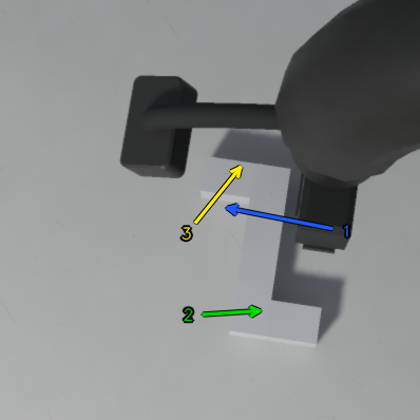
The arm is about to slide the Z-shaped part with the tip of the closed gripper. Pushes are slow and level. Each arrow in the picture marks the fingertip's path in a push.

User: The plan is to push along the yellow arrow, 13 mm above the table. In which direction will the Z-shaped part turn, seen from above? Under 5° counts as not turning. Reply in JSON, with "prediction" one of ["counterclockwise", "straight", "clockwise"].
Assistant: {"prediction": "clockwise"}
